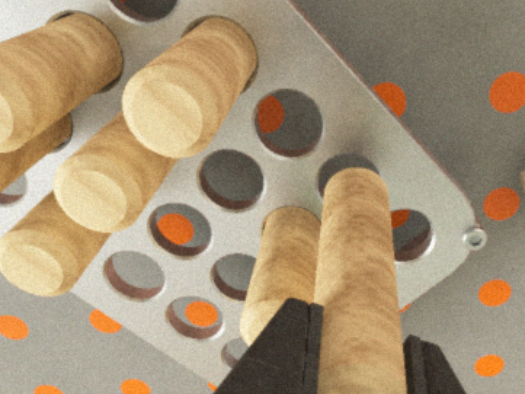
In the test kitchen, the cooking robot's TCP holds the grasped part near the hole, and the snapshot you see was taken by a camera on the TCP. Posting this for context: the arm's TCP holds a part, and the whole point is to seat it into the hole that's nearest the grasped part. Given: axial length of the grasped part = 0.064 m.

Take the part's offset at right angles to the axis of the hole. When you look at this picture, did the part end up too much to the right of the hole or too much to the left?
right

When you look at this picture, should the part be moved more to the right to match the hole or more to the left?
left

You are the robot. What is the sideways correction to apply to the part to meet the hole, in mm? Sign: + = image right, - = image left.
-1.7 mm

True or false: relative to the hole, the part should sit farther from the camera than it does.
True

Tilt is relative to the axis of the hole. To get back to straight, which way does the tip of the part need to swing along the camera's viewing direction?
Away from the camera

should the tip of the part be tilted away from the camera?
yes
